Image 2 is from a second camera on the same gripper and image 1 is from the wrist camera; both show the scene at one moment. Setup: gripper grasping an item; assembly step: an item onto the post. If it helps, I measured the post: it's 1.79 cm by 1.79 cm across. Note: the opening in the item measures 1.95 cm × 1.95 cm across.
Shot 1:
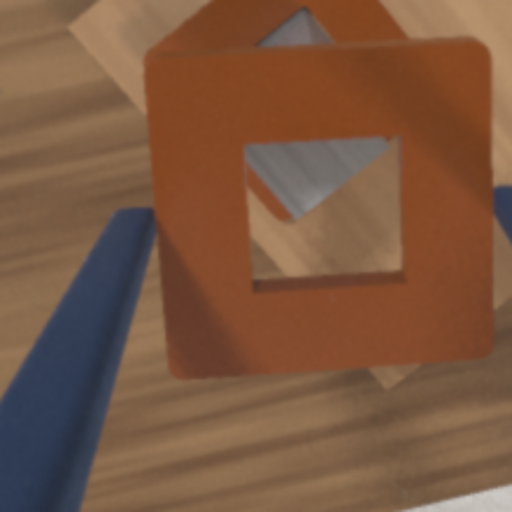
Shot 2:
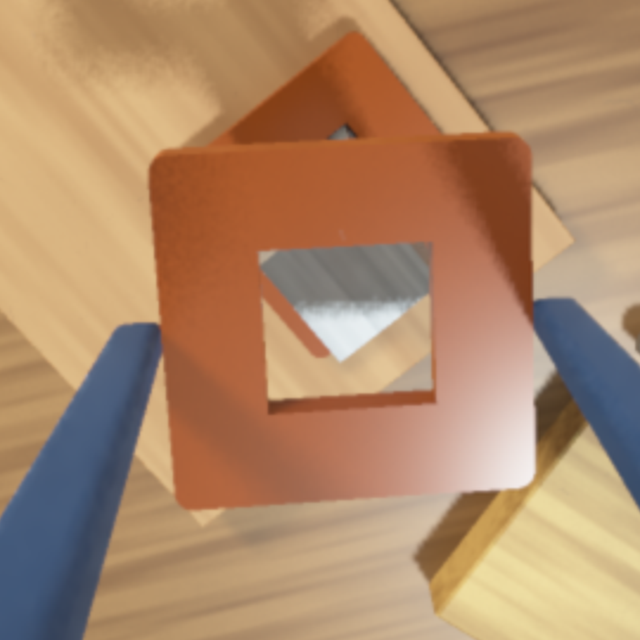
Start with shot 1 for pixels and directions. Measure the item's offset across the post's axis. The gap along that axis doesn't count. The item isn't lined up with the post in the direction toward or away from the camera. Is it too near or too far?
Too far
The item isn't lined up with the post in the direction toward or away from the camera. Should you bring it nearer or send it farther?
Nearer
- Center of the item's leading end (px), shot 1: (324,204)
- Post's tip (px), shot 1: (305,140)
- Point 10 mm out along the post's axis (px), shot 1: (308,159)
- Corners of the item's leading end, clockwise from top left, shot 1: (145,52), (484,34), (487,343), (172,365)
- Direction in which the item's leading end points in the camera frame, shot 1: [-0.07, -0.23, 0.97]
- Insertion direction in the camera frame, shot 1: [-0.07, -0.23, 0.97]
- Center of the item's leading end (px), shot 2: (347,316)
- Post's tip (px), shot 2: (350,275)
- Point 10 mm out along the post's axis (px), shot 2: (354,297)
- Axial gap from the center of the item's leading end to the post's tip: 23.4 mm
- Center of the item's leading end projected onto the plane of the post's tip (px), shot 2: (338,261)
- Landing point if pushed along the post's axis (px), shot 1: (316,153)
